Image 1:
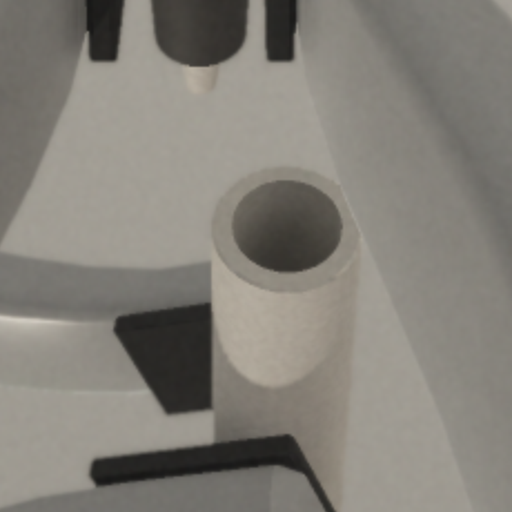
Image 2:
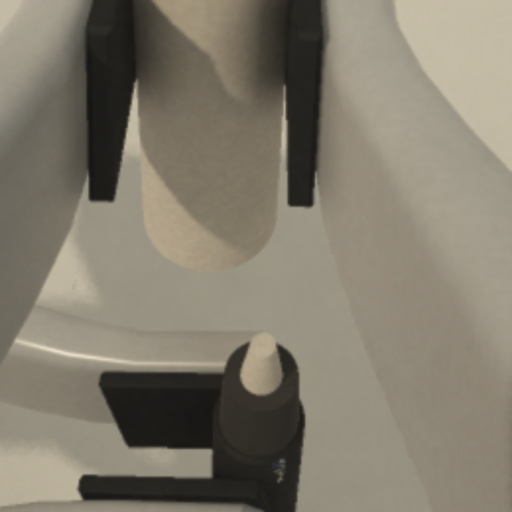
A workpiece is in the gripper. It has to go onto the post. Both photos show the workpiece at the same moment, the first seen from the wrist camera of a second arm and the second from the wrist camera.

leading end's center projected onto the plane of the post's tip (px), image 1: (289, 140)
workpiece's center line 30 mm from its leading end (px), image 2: (211, 33)
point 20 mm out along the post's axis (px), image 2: (269, 245)
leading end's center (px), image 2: (210, 213)
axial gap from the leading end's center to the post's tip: 12.1 mm
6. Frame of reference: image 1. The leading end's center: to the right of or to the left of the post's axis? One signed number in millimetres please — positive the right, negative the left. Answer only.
8.3
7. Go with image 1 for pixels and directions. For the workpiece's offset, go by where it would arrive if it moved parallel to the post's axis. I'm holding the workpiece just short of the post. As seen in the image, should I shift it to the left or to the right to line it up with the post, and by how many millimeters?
To the left, 8.3 mm
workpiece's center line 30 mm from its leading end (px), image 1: (281, 404)
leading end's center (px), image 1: (287, 225)
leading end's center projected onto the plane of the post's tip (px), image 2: (210, 272)
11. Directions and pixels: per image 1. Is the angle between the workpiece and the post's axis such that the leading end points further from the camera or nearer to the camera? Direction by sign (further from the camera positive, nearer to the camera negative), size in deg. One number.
0
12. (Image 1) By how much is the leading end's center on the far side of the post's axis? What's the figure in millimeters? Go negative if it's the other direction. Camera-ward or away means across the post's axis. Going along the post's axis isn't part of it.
-7.0
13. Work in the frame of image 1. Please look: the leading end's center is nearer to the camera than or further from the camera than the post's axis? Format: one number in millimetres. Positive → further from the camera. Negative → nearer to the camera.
-7.0
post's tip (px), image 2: (263, 345)
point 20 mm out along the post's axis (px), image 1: (203, 217)
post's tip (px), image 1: (201, 82)
